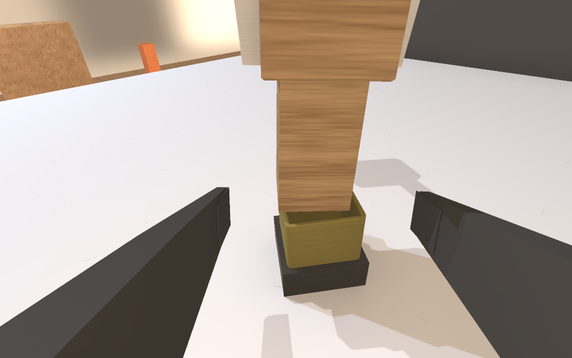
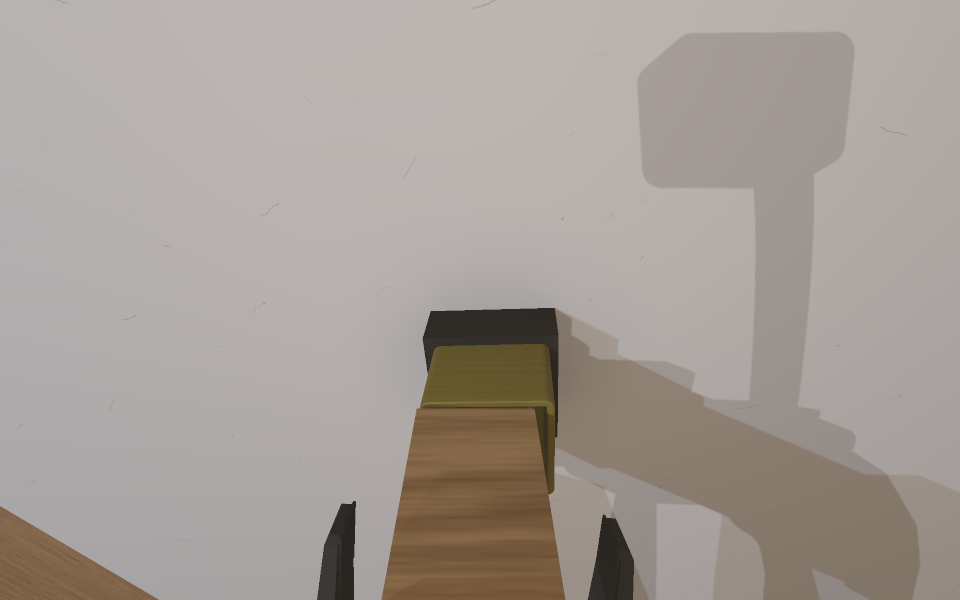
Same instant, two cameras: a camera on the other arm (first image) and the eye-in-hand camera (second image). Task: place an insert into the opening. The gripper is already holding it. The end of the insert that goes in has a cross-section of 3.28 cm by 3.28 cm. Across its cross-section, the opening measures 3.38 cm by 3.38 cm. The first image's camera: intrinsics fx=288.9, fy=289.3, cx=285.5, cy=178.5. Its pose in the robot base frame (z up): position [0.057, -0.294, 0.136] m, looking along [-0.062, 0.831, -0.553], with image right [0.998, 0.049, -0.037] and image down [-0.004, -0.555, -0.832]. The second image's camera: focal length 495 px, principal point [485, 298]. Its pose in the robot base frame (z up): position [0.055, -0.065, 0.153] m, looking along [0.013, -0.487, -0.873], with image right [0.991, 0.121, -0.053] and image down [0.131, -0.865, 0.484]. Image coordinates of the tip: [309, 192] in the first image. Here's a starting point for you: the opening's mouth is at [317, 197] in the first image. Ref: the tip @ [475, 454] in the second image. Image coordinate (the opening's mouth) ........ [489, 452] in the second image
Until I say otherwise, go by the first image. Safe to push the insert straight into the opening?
No. Tilt the insert's tail end 3° left and 5° to the near side, pivoting on its tip. Twist it 4° counterclockwise, as seen from its tail end. Shift the insert 4 mm right and 1 mm to the near side. Then guide it straight in.
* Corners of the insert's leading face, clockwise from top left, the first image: [276, 176], [334, 176], [349, 210], [278, 212]
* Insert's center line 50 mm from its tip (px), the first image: [316, 91]
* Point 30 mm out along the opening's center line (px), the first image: [319, 143]
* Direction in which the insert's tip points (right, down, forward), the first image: [-0.02, 0.87, 0.49]
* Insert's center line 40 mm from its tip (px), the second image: [474, 583]
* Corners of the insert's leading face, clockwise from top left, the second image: [416, 408], [534, 408], [528, 495], [421, 495]
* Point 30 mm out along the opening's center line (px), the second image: [484, 544]
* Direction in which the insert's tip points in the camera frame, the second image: [-0.01, -0.42, 0.91]
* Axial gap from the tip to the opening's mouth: 2 mm
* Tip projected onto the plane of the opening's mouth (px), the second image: [476, 448]
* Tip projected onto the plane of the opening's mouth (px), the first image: [309, 195]
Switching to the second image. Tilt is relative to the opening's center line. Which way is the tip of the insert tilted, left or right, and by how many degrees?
Left, 3 degrees
